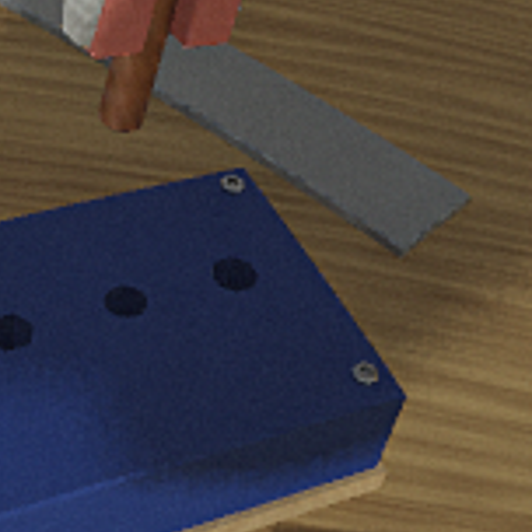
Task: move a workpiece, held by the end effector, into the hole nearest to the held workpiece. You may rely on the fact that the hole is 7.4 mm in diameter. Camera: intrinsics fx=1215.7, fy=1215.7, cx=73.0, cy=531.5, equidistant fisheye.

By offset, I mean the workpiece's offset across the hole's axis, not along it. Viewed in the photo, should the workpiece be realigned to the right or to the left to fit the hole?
Right
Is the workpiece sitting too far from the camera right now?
No
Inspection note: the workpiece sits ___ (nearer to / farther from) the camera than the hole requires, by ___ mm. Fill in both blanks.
Nearer to, 3.2 mm
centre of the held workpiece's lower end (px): [119, 121]
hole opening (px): [125, 301]
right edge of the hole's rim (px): [147, 304]
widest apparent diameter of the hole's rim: 44 px
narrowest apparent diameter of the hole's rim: 31 px
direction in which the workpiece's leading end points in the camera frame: [-0.19, 0.59, 0.79]
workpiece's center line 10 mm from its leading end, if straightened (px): [125, 64]
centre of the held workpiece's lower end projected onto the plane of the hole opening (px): [99, 312]
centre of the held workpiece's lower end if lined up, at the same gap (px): [150, 111]
